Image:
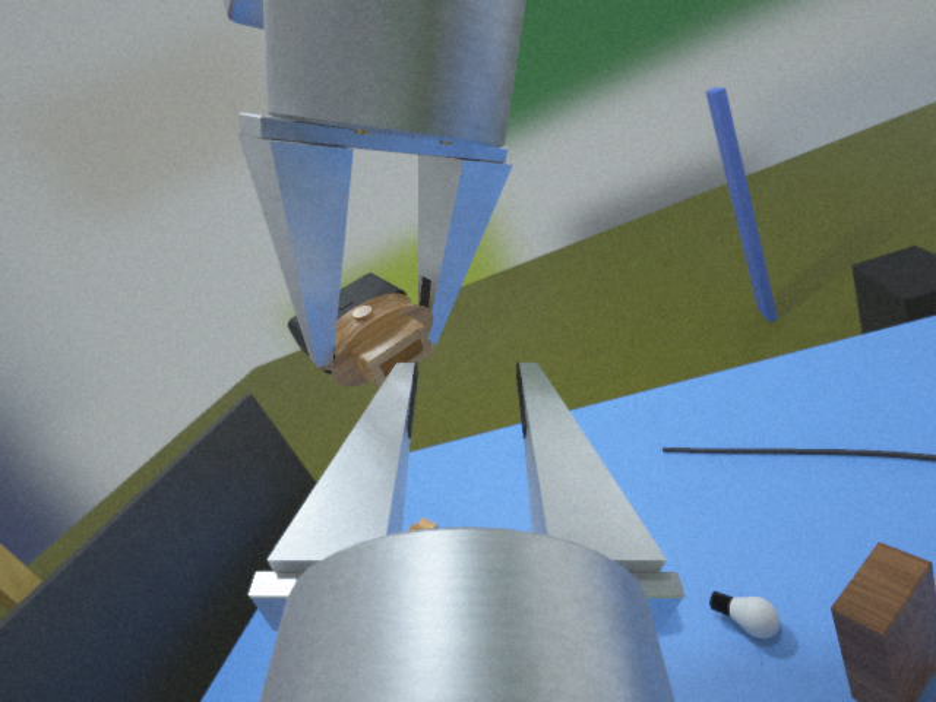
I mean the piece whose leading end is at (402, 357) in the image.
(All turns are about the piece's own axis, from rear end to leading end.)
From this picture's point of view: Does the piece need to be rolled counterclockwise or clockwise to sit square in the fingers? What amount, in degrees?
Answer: 26 degrees clockwise
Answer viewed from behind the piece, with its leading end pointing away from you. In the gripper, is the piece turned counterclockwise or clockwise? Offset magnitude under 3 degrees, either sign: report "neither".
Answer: Clockwise
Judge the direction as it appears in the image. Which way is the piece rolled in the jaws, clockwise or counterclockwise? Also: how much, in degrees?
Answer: 26 degrees counterclockwise
